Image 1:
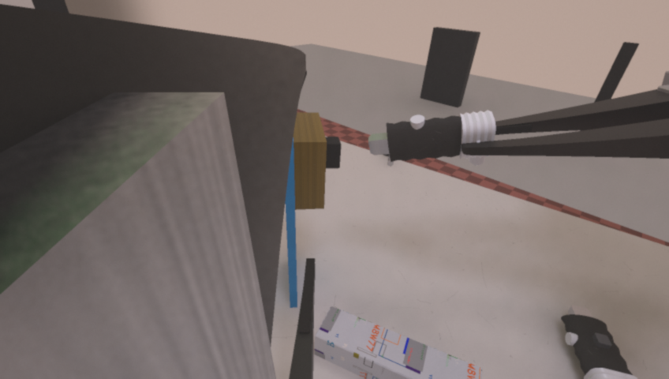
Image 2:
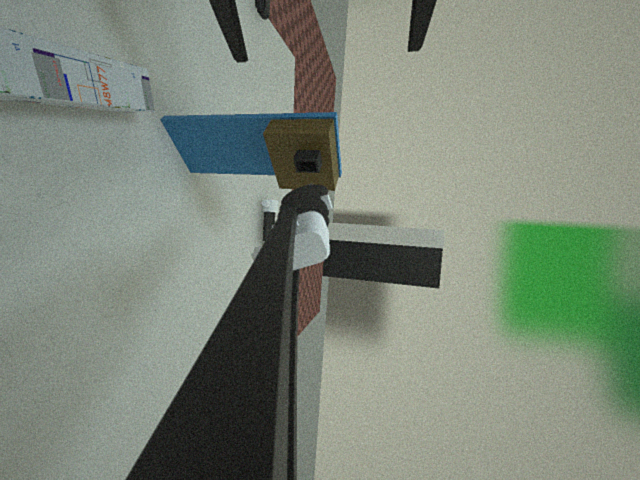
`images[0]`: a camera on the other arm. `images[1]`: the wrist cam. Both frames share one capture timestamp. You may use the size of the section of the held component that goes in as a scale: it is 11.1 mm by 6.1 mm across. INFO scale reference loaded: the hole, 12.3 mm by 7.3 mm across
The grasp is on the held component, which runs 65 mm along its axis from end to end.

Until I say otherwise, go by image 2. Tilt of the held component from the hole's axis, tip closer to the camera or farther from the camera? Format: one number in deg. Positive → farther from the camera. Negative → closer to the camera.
+22

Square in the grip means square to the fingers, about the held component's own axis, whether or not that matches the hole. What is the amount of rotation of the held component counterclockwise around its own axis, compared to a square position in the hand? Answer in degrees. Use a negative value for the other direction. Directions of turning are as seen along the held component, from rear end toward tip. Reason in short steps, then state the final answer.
Across its tip, its midline runs from (298, 191) to (312, 187)
Square in the fingers, that would run from (297, 189) to (312, 189)
So it's rolled about 19° counterclockwise
=> +19

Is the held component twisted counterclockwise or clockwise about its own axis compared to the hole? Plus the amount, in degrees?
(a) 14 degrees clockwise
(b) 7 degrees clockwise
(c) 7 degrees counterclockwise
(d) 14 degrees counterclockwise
d
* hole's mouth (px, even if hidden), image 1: (339, 152)
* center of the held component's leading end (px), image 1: (369, 145)
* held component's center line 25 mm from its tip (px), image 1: (413, 140)
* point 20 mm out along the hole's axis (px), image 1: (372, 151)
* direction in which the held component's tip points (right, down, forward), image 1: [-0.97, 0.06, 0.25]
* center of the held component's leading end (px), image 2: (305, 189)
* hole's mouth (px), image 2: (306, 166)
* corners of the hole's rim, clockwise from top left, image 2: (295, 161), (315, 161), (316, 171), (297, 171)
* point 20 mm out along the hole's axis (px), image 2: (298, 187)
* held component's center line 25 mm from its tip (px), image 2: (302, 207)
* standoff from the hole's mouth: 18.3 mm
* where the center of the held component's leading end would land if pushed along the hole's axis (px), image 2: (311, 170)
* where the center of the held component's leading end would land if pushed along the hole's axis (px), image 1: (338, 145)

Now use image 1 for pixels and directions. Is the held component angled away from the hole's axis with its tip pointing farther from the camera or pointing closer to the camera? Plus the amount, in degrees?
22 degrees farther
